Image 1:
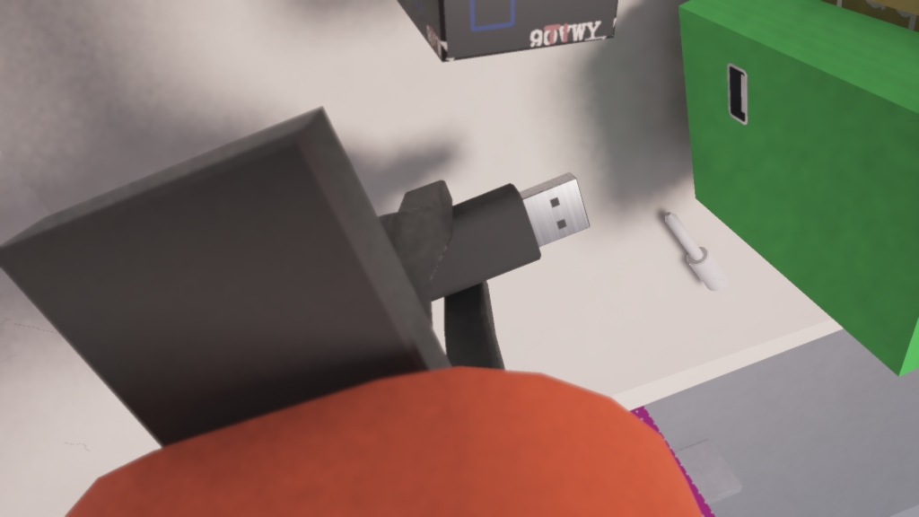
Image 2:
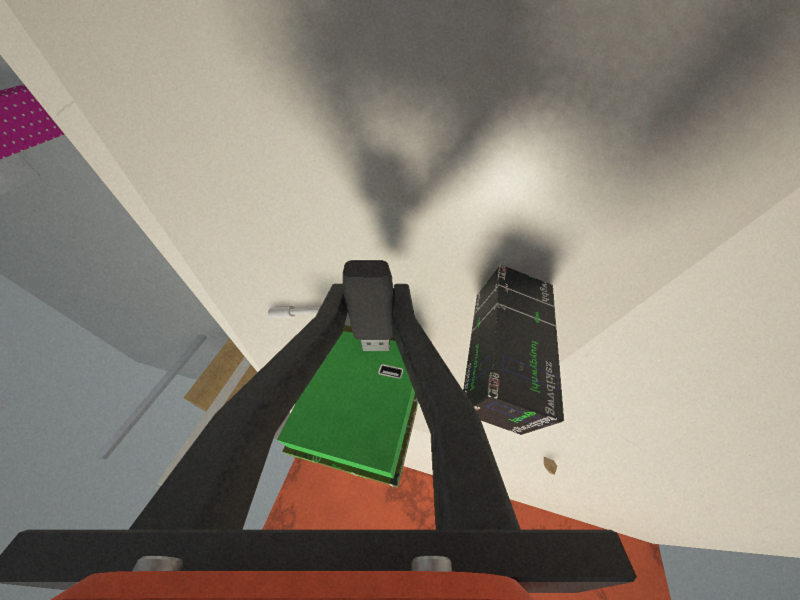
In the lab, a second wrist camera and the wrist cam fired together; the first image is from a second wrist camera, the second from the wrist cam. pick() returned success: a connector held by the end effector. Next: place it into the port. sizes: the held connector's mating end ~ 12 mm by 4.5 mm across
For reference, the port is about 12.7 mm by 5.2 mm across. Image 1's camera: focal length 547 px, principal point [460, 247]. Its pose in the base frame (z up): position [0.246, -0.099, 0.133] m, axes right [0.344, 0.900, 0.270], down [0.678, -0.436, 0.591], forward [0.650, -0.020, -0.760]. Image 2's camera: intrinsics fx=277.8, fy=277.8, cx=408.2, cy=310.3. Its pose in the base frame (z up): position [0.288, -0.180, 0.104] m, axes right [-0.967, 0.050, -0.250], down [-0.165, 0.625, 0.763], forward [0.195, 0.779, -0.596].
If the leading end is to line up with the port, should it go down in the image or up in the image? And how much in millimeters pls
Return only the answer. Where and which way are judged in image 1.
5.7 mm up
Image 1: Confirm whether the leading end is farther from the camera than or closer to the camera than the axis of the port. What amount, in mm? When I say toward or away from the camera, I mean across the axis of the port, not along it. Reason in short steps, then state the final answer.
Image 1: leading end at [580, 199], port at [737, 94]
Image 2: leading end at [376, 347], port at [390, 371]
Let g be the gap along the axis, d the offset away from image 1's camera, and s the offset downward in image 1
s ≈ 5.7 mm
In image 1 it looks 34.2 mm out along the axis: 0.88 g + 0.48 d - 0.01 s = 34.2
In image 2 it looks 12.0 mm out along the axis: 0.46 g + 0.87 d - 0.19 s = 12.0
Solving: g = 43.2 mm, d = -7.8 mm
Answer: 7.8 mm closer
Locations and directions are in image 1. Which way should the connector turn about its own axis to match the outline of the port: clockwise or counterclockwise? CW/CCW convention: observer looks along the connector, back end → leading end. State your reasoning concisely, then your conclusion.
Across its leading end, its midline runs from [573, 174] to [587, 223]
Matched to the port, that would run from [575, 177] to [584, 220]
So it's rolled about 15° counterclockwise
Answer: clockwise
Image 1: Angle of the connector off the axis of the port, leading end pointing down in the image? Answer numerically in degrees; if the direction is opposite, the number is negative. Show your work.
Leading end at [580, 199]
30 mm back along its center line: [448, 251]
If it were straight, that would be at [453, 261]
The difference has a component of 10.7 px up in the image
At about 4.69 px/mm, that's 10.7 / 4.69 = 2.3 mm
Its back end leans asin(2.3 / 30) = 4° that way, so its leading end points down in the image
Answer: 4
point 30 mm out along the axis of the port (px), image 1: [616, 153]
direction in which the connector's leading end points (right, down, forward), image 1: [0.93, -0.37, -0.04]
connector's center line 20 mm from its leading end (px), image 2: [372, 318]
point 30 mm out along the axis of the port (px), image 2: [384, 344]
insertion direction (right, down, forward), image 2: [0.05, 0.62, 0.78]
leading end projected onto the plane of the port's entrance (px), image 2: [387, 386]
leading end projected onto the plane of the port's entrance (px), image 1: [767, 108]
